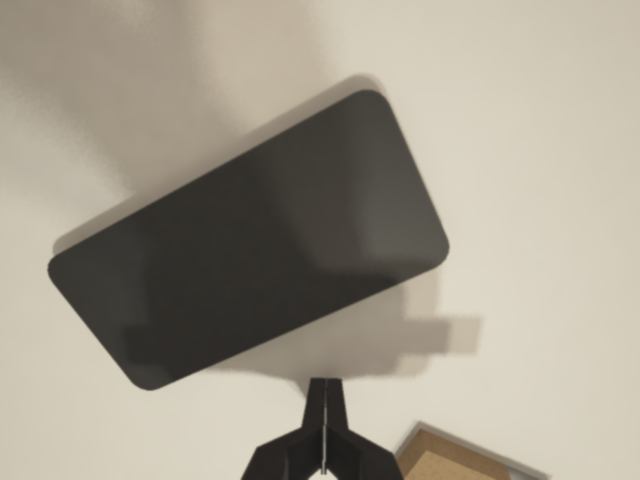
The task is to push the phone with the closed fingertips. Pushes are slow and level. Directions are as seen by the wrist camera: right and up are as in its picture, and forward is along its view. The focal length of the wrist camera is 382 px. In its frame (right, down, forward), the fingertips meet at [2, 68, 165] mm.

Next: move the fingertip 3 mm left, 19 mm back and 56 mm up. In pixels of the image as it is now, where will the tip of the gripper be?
[319, 272]

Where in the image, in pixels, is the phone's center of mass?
[245, 257]

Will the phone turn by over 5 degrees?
Yes

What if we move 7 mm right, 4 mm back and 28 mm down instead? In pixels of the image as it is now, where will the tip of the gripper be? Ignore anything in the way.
[343, 467]

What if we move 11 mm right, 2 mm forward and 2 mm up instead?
[350, 391]

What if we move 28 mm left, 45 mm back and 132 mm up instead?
[240, 37]
